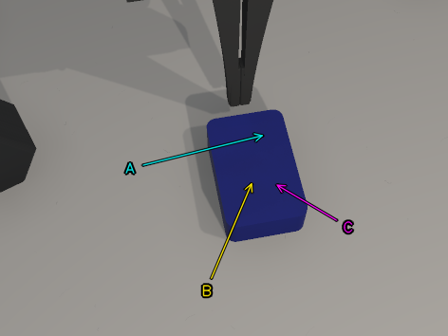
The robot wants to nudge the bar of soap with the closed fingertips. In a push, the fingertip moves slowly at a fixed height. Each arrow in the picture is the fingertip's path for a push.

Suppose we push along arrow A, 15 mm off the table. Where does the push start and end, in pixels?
From (143, 165) to (262, 135)

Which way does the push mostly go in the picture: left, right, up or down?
right

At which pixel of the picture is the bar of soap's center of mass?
(254, 174)

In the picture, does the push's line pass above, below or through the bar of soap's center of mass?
Above it

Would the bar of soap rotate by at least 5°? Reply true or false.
true
